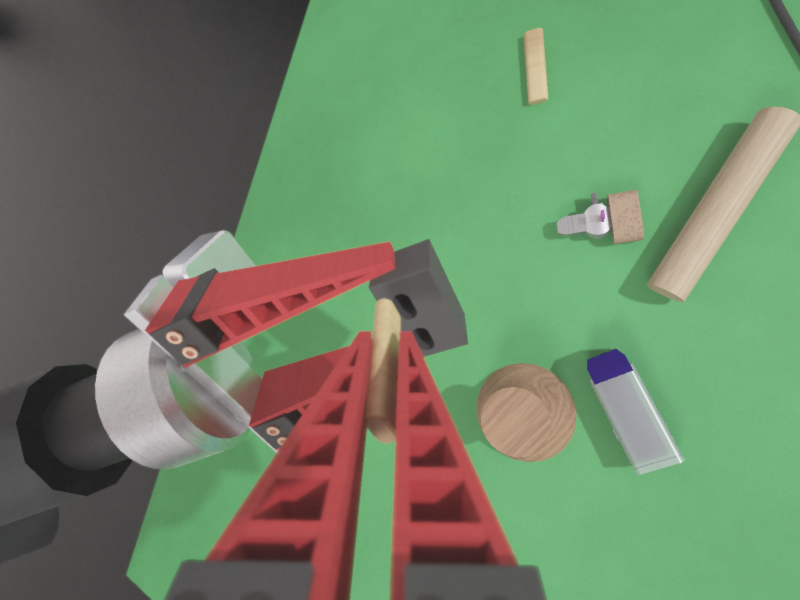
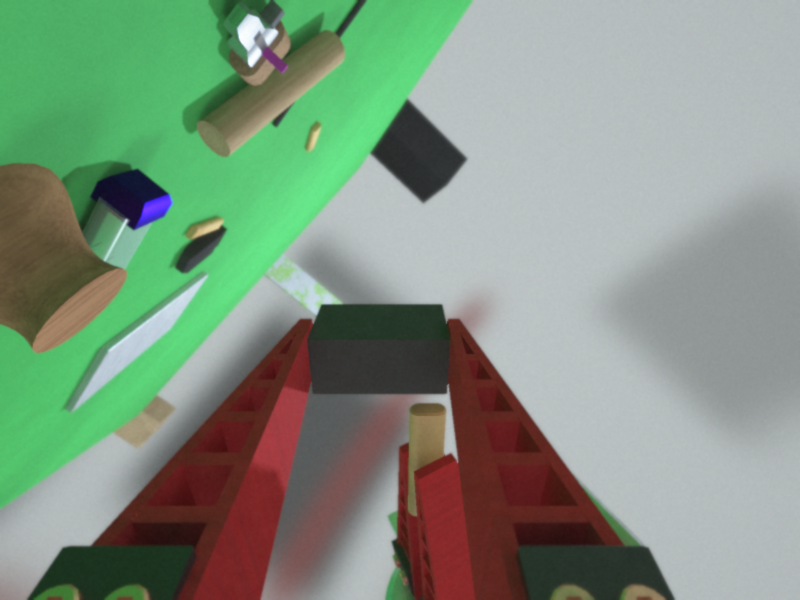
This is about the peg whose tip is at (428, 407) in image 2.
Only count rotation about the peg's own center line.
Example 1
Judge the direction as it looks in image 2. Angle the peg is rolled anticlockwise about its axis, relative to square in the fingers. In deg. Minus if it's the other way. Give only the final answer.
-23
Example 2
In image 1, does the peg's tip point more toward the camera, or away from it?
Away
